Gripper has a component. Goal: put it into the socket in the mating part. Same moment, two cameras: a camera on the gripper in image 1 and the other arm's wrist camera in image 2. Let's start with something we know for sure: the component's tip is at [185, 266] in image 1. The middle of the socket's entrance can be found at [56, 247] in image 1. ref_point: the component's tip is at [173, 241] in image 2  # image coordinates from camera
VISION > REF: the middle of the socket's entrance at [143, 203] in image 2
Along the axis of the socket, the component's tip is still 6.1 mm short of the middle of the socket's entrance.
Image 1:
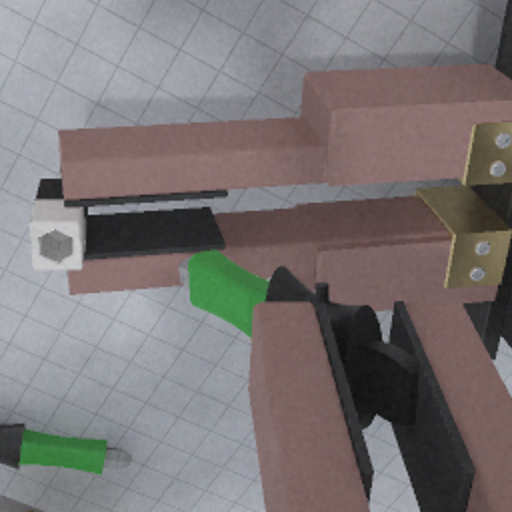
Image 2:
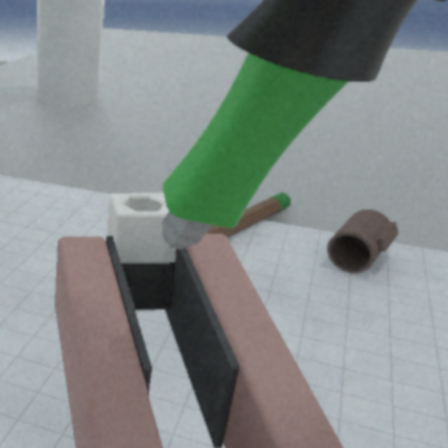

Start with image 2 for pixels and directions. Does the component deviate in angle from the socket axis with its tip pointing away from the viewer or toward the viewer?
Away

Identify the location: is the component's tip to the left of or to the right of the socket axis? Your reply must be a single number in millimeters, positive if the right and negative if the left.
+6.2

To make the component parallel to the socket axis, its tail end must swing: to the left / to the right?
Left

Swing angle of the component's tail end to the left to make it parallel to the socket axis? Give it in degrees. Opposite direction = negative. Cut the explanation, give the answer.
+20.2

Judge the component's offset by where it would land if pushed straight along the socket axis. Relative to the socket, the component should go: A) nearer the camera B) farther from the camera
B

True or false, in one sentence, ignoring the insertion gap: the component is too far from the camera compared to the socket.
False, it is not too far from the camera.
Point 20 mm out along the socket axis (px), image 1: [47, 294]
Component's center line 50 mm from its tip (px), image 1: [306, 335]
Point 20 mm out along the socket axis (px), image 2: [149, 115]
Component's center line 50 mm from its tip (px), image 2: [338, 6]
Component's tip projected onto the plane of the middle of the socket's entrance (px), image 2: [170, 271]
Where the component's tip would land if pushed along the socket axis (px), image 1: [184, 253]
